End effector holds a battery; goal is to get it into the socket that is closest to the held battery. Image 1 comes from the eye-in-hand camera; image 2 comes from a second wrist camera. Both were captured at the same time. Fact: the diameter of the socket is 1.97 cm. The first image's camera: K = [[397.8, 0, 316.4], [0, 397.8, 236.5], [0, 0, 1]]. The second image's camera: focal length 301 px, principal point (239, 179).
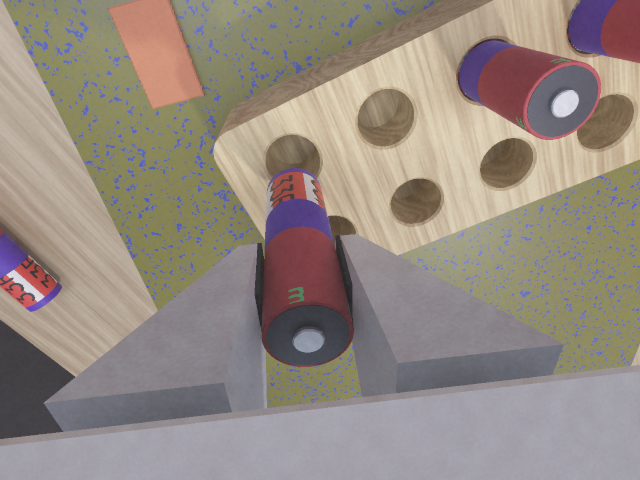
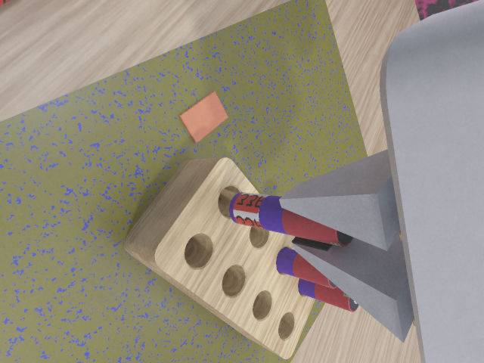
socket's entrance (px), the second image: (231, 201)
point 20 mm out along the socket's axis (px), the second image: (254, 204)

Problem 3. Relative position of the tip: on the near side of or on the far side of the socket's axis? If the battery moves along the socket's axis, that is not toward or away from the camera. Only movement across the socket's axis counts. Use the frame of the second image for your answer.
near side

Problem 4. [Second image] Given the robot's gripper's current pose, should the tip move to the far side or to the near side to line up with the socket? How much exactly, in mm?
4 mm to the far side

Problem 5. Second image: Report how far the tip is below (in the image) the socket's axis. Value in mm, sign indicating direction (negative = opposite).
3

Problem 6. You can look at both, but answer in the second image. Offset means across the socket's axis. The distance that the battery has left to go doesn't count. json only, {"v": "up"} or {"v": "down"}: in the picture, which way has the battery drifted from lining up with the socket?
{"v": "down"}

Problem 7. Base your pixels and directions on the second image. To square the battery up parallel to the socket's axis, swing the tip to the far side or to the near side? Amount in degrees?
1 degree to the far side
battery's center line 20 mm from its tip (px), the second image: (266, 212)
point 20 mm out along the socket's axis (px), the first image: (293, 186)
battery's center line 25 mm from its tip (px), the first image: (298, 231)
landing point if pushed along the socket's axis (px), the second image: (225, 206)
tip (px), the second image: (240, 207)

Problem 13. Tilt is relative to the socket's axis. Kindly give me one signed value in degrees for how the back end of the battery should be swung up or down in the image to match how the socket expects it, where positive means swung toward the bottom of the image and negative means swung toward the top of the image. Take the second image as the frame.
-2°

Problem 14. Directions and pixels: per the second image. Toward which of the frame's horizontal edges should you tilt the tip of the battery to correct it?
Toward the bottom edge
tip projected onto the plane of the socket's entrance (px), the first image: (293, 176)
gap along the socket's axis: 14 mm
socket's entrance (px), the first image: (292, 162)
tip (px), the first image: (294, 193)
